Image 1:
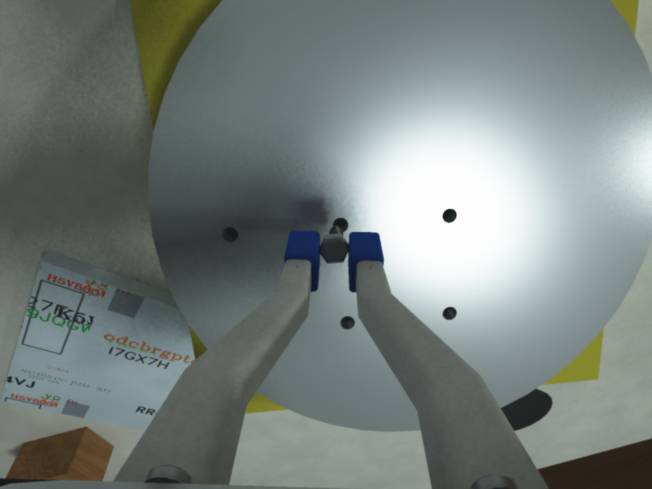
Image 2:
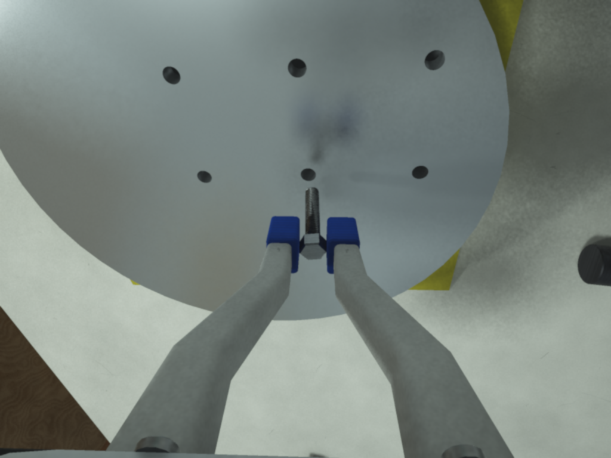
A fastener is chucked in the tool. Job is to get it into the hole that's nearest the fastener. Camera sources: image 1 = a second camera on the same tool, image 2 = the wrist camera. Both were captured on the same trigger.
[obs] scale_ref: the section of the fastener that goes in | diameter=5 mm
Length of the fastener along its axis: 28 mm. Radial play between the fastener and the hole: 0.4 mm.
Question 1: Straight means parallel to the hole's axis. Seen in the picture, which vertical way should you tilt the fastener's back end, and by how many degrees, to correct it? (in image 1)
Down, 3°
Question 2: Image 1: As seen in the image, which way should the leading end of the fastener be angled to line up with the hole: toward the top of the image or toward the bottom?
top
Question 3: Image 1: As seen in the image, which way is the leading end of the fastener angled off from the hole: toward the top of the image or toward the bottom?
bottom
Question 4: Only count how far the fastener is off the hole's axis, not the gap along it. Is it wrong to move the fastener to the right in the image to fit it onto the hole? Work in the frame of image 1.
No
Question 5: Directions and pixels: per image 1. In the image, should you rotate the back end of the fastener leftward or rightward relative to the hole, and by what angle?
Rightward, 5°
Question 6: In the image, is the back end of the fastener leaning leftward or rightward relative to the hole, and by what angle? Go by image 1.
Leftward, 5°
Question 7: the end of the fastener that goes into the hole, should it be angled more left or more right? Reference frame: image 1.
left
